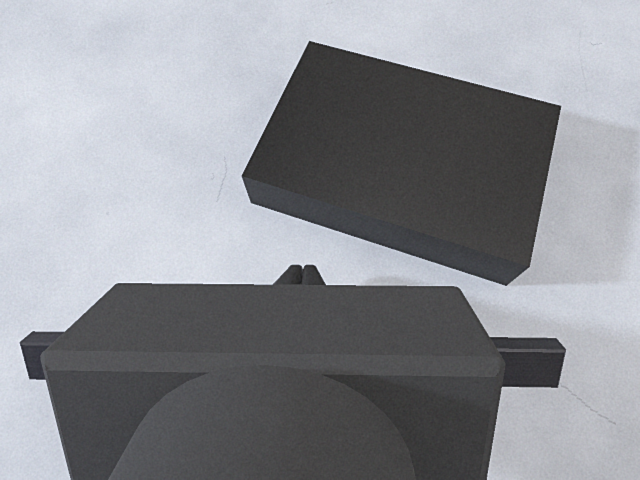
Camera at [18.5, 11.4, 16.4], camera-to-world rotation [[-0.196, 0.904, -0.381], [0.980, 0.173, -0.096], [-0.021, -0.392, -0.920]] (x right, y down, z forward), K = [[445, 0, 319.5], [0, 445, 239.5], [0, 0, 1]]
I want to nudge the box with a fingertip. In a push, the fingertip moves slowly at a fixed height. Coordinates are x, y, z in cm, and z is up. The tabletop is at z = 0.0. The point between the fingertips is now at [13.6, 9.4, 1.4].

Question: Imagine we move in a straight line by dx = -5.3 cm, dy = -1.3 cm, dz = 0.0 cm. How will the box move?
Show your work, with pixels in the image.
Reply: The push goes from [303, 273] to [300, 144].
In the image, it goes mostly up.
The center of mass is at [401, 155].
The push's line passes left of the center of mass.
Pushing up, left of the center of mass, turns it clockwise.
Answer: It slides, and turns clockwise by about 25° (seen from above).
